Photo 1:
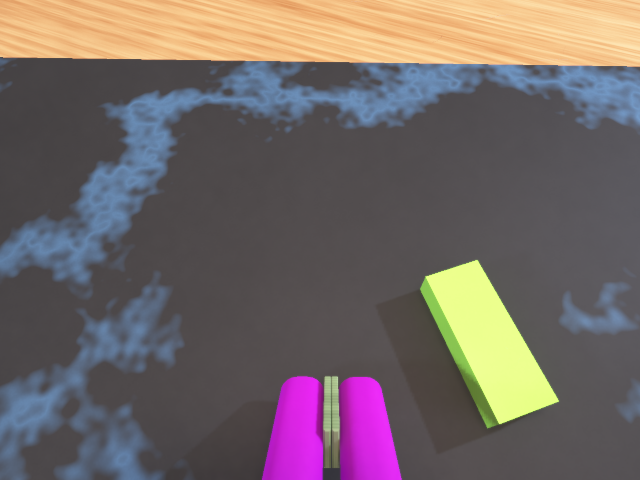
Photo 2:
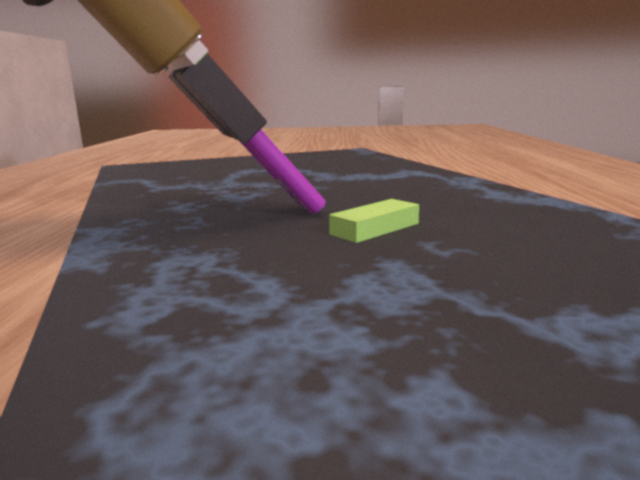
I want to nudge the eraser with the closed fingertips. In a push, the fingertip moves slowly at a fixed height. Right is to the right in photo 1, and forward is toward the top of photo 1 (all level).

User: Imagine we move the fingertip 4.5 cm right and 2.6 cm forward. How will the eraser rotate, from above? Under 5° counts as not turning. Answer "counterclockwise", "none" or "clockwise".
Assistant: clockwise
